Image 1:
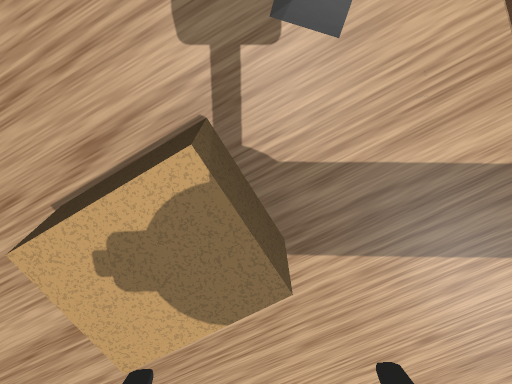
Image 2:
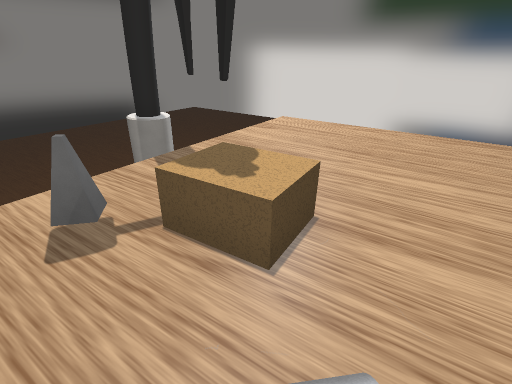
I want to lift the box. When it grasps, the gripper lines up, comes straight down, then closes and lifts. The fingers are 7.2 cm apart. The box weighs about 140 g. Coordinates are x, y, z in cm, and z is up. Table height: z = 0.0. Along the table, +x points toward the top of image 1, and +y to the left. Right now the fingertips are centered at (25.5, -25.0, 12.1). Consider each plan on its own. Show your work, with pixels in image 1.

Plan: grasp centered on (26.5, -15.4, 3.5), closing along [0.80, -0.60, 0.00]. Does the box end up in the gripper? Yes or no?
Open fingertips: (47, 267) and (109, 169)
Their height above the table: 3.5 cm
Way in: clear.
The fingers overlap it by 2.1 cm from their tips.
They meet a corner or a slope.
That's too steep for friction to hold.
Answer: No

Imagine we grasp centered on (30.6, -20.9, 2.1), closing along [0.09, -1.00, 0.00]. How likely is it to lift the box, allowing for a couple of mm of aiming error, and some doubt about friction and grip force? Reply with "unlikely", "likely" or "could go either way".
Open fingertips: (112, 143) and (249, 130)
Their height above the table: 2.1 cm
Way in: clear.
The fingers overlap it by 3.6 cm from their tips.
They meet a corner or a slope.
That's too steep for friction to hold.
Answer: unlikely
